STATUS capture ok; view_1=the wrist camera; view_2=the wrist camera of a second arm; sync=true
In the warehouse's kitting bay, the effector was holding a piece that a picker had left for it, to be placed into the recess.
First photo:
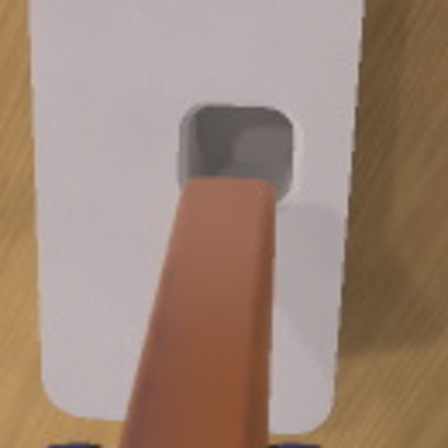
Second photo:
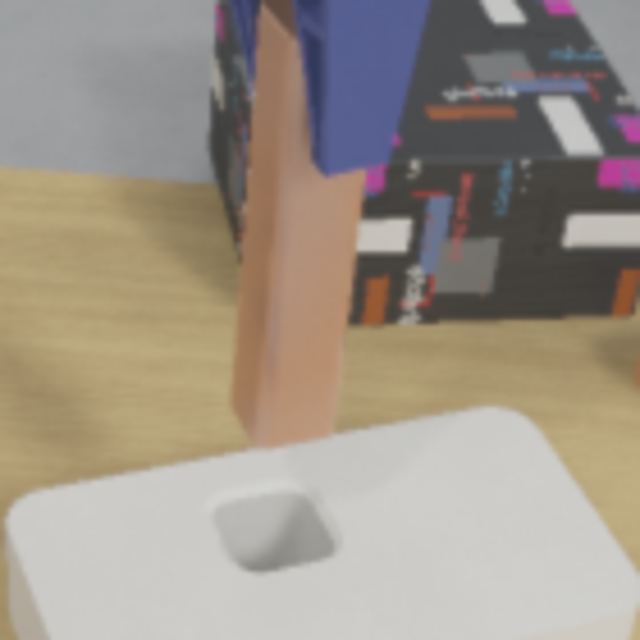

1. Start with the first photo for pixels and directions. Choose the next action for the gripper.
It's lined up and straight, so slide it straight in.

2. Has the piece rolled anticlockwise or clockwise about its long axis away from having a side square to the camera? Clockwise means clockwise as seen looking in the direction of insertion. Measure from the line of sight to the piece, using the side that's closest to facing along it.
anticlockwise
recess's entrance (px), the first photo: (239, 159)
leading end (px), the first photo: (228, 220)
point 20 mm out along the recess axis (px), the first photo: (233, 211)
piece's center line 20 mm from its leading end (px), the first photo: (218, 290)
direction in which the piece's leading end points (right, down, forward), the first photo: [0.11, -0.32, 0.94]
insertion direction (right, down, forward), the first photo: [0.11, -0.32, 0.94]
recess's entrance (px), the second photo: (273, 524)
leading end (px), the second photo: (281, 418)
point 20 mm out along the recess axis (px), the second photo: (282, 436)
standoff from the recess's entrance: 24.7 mm
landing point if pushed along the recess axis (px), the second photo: (270, 527)
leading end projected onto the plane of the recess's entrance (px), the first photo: (236, 154)
